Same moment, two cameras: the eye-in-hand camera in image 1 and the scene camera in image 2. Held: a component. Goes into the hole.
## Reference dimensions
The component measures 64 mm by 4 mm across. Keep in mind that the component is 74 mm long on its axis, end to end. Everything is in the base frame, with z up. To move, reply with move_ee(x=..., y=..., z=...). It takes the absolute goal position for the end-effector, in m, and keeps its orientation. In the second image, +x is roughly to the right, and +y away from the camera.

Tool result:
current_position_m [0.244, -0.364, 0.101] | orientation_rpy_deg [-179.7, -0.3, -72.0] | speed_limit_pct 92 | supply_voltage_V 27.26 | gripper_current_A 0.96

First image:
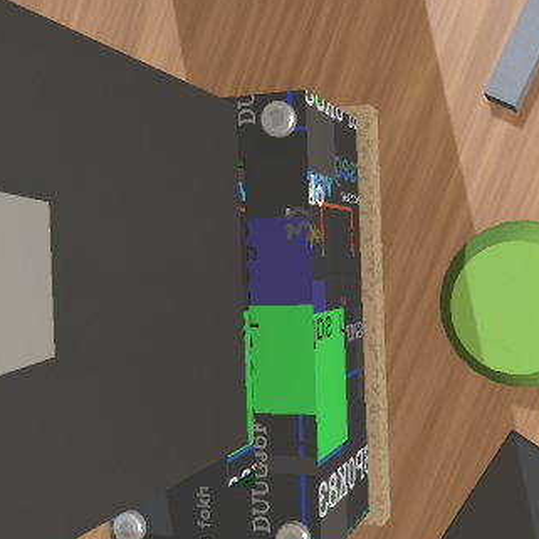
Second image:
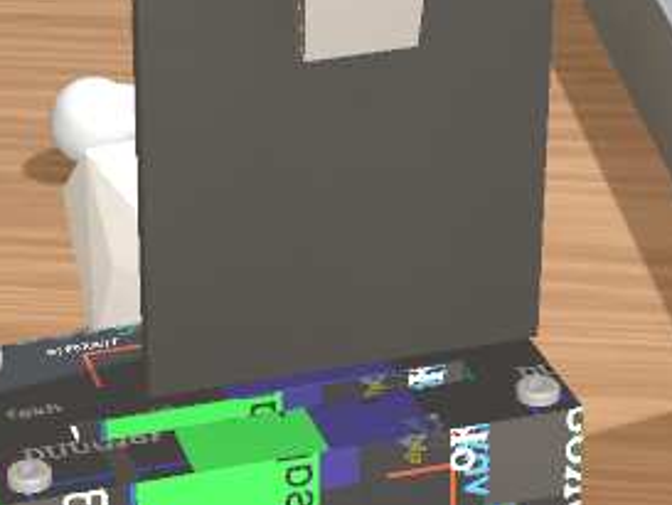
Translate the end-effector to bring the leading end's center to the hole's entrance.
move_ee(x=0.233, y=-0.364, z=0.093)
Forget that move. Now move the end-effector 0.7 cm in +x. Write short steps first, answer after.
Now at [0.244, -0.364, 0.101]
Move by [0.007, 0.000, 0.000]
x: 0.244 + 0.007 = 0.251
y: -0.364 + 0.000 = -0.364
z: 0.101 + 0.000 = 0.101
Final answer: move_ee(x=0.251, y=-0.364, z=0.101)
